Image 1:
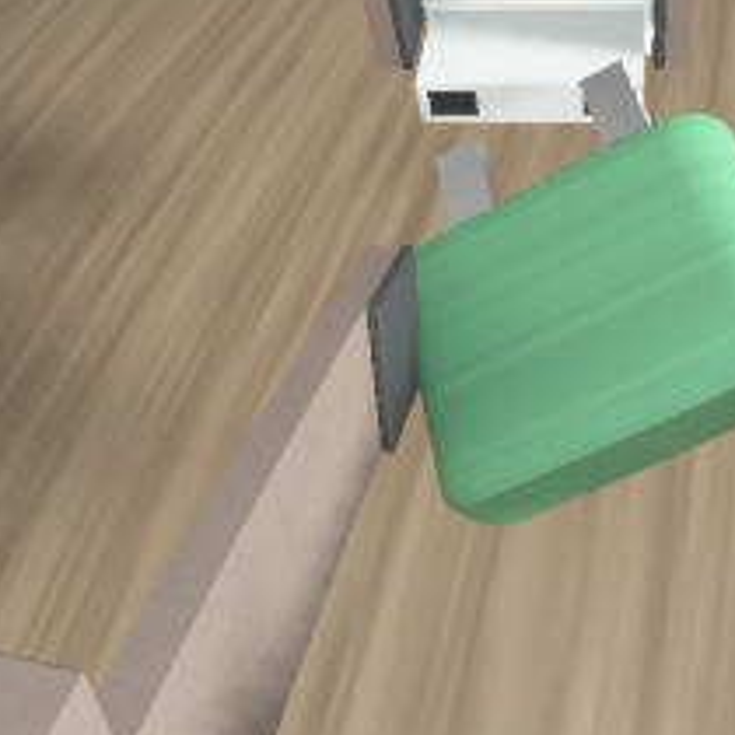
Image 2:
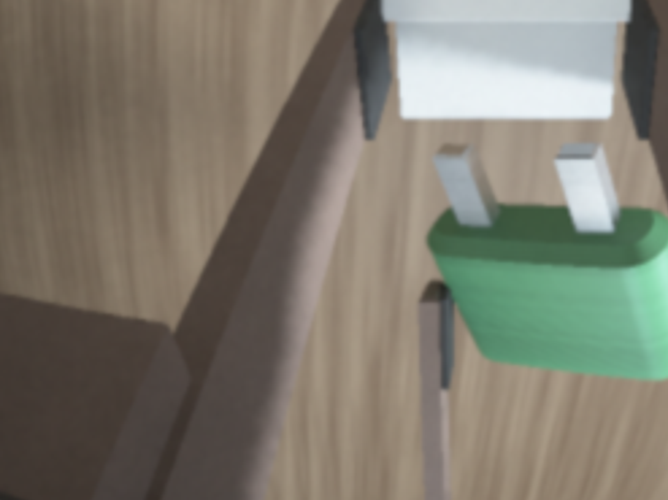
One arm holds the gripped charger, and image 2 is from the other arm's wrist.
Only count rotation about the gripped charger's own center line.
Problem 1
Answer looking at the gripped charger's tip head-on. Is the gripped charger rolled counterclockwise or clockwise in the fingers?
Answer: clockwise
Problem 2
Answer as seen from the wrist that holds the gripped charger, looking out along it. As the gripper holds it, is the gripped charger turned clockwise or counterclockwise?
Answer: counterclockwise
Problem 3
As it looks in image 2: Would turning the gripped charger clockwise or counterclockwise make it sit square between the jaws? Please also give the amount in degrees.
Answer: counterclockwise, 24 deg
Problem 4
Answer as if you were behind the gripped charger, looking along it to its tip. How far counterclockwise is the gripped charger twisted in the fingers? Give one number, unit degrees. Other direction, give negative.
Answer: 24
